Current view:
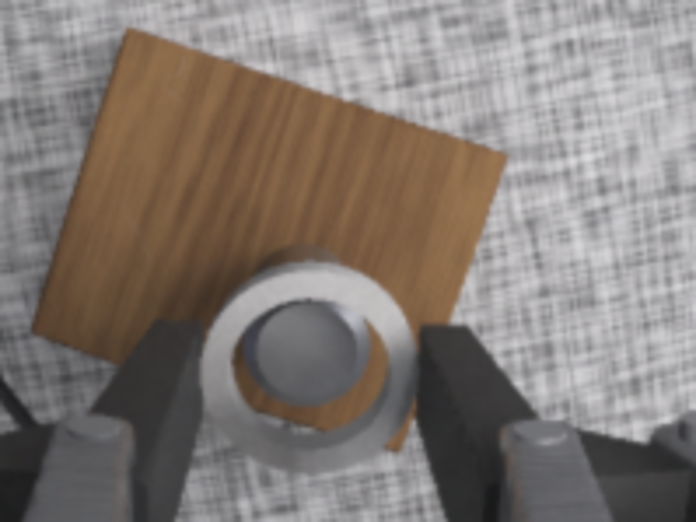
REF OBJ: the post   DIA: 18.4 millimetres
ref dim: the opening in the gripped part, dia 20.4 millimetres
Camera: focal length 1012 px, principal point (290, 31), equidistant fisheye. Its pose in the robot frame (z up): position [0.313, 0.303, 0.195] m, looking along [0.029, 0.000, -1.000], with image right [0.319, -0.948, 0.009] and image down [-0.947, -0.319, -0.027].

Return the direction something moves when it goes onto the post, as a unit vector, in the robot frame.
[0.00, 0.00, -1.00]
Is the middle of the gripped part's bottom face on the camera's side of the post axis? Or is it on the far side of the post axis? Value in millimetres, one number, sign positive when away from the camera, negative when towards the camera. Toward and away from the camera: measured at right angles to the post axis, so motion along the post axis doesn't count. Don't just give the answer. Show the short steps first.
Leading end at (309, 362), post at (307, 351)
Gap along the axis ≈ 12.8 mm
Pushed straight on, it lands at (307, 335)
Its miss has a component of 15.6 px towards the camera
Scale that way ≈ 6.65 px/mm
Offset = 15.6 / 6.65 = 2.3 mm
So: -2.3
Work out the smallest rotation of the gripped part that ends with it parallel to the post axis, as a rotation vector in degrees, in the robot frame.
[1, 2, 0]
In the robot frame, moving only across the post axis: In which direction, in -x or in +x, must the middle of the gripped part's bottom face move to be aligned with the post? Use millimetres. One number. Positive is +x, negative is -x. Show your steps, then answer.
Move right ≈ -0.2 mm, along [0.40, -0.92, 0.00]
Move away from the camera ≈ 2.3 mm, along [-0.92, -0.40, 0.00]
x: -0.2 × 0.4 + 2.3 × -0.92 = -2.2 mm
So: -2.2
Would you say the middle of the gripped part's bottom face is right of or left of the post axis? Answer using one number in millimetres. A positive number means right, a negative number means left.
0.2
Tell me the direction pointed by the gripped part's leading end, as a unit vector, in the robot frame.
[0.03, -0.01, -1.00]
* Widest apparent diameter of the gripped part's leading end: 209 px
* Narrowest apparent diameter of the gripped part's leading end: 194 px
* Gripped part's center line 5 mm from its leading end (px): (310, 374)
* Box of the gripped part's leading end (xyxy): [205, 261, 414, 456]
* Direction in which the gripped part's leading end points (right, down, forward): [0.01, 0.00, 1.00]
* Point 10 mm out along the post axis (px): (309, 372)
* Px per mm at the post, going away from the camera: 6.6
